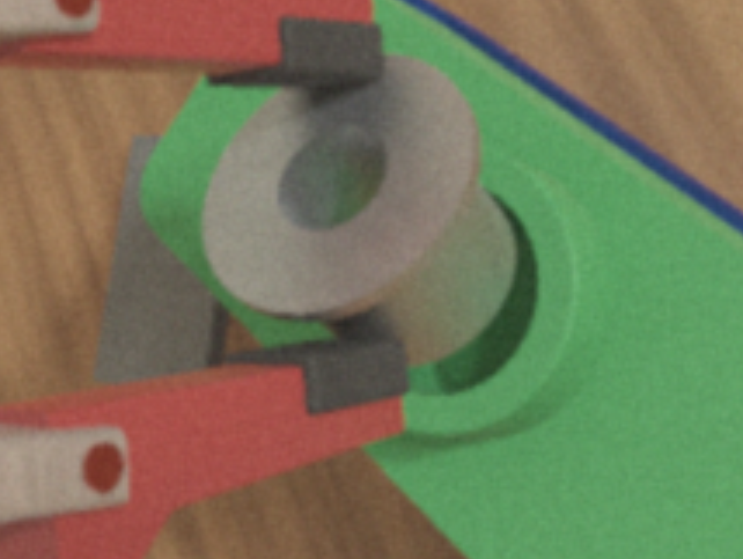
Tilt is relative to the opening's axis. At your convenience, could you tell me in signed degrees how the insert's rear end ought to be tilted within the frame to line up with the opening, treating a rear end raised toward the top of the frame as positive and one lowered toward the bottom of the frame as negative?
-20°
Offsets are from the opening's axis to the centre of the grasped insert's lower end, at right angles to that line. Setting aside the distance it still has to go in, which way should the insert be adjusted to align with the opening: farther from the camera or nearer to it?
Farther
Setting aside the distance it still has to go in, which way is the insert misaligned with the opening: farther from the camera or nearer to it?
Nearer
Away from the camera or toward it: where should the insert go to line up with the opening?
Away from it
